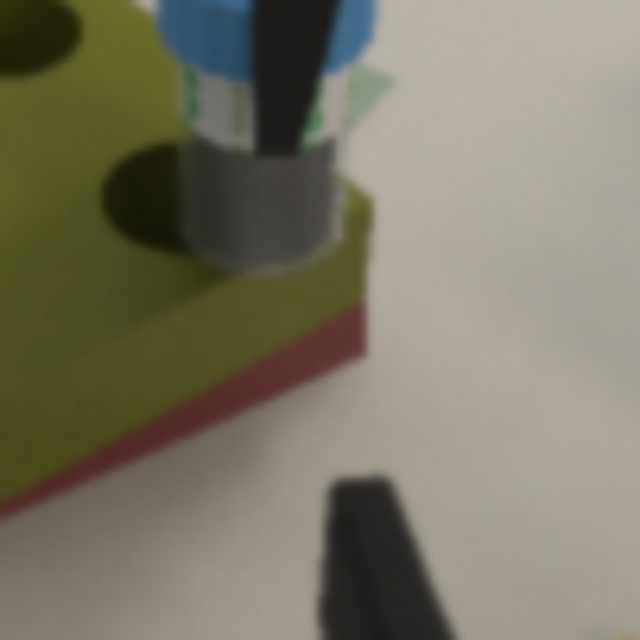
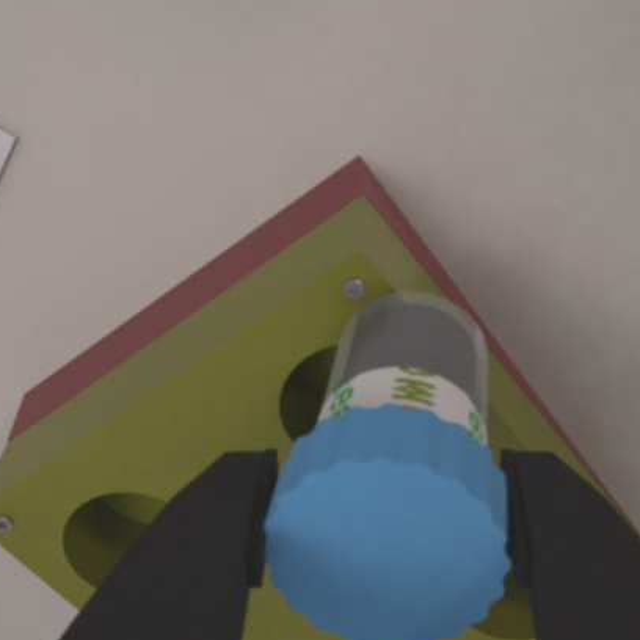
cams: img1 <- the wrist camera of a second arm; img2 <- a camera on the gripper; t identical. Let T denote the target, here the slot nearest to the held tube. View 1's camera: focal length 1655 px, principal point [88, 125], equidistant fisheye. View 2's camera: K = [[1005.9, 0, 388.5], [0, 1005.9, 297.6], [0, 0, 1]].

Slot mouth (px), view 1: [182, 195]
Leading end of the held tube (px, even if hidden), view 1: [261, 229]
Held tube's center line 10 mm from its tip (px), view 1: [263, 183]
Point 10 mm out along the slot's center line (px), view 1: [181, 153]
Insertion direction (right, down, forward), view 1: [0.05, 0.75, 0.66]
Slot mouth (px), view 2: [354, 408]
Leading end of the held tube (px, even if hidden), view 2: [413, 354]
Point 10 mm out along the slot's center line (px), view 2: [353, 439]
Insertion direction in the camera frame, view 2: [0.00, -0.47, 0.88]
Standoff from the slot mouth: 2 mm
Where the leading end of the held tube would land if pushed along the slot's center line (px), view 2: [413, 347]
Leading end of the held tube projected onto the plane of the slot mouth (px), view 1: [261, 239]

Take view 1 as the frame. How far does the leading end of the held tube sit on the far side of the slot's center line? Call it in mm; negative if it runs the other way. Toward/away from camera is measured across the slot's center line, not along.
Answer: -11

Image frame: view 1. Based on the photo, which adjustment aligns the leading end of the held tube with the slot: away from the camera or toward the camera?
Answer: Away

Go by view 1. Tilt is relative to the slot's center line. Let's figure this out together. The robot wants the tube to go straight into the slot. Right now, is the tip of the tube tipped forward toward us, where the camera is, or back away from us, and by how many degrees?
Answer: Forward toward us, 5 degrees.

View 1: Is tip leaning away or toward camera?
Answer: toward
